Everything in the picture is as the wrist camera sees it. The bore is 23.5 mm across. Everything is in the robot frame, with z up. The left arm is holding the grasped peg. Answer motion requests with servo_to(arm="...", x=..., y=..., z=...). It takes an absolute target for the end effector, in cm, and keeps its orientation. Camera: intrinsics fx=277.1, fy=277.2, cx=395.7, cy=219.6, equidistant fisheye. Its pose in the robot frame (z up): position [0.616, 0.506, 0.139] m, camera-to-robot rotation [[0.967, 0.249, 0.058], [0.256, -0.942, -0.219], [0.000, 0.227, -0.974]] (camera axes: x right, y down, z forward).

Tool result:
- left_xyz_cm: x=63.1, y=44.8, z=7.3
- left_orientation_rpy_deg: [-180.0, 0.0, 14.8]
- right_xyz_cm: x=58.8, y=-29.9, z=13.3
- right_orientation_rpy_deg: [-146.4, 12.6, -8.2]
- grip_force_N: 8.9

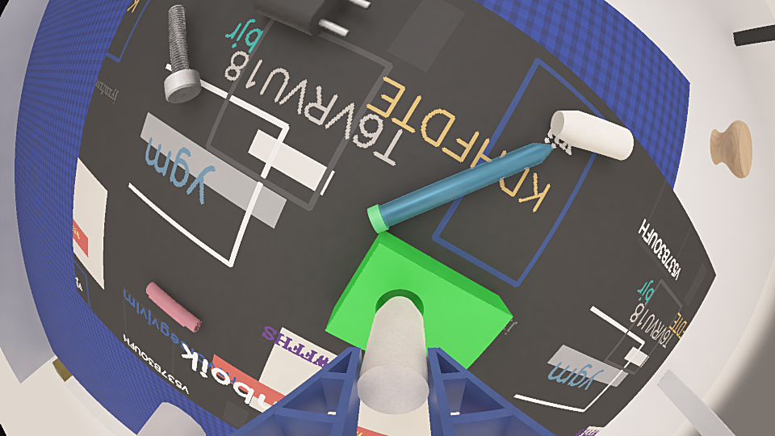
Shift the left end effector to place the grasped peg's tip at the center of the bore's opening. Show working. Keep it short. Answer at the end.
Now at x=63.1, y=44.8, z=7.3
Move by x=0.2, y=-0.6, z=-1.1
x: 63.1 + 0.2 = 63.3
y: 44.8 - 0.6 = 44.2
z: 7.3 - 1.1 = 6.2
So: servo_to(arm="left", x=63.3, y=44.2, z=6.2)

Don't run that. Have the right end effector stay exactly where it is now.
servo_to(arm="right", x=58.8, y=-29.9, z=13.3)
